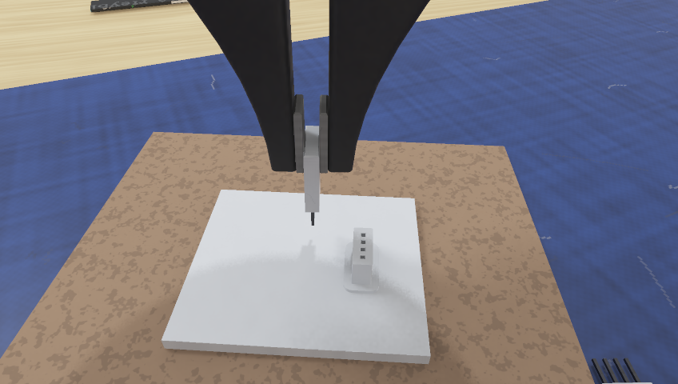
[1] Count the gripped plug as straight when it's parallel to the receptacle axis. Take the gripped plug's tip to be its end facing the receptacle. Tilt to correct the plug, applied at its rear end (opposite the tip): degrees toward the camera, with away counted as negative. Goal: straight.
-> -6.0°
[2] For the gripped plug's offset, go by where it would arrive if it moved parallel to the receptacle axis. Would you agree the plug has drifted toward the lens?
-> No
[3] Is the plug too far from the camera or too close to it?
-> Too far from the camera, by 9.9 mm.
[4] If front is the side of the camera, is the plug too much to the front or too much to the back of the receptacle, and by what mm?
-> Too much to the back, 9.9 mm.
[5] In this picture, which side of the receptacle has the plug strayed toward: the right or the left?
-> It has strayed toward the left.
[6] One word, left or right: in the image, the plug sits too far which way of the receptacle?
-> left
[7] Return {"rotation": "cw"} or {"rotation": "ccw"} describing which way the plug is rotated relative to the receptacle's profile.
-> {"rotation": "ccw"}
